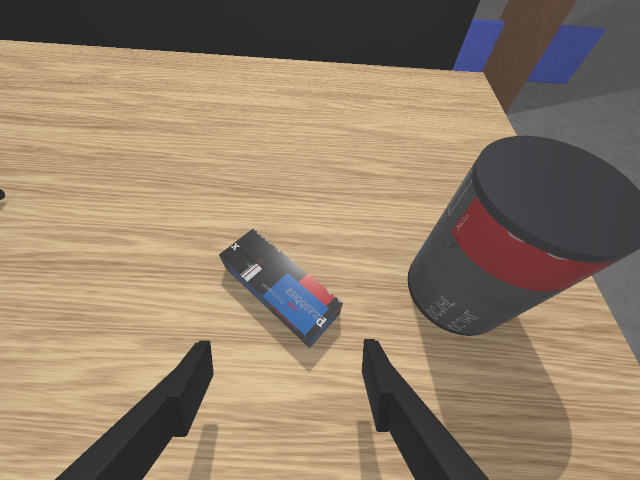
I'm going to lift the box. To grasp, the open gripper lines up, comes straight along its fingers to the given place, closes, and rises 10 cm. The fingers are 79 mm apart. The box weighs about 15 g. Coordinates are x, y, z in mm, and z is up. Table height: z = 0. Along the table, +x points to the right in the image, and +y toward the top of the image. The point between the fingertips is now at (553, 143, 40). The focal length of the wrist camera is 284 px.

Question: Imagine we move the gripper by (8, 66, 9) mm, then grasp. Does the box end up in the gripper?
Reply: No
